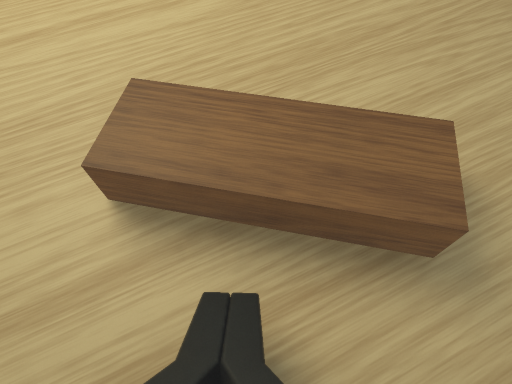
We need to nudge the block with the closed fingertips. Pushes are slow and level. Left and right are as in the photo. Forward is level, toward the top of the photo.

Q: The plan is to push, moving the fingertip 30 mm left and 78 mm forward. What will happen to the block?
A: It slides, and turns clockwise by about 30° (seen from above).
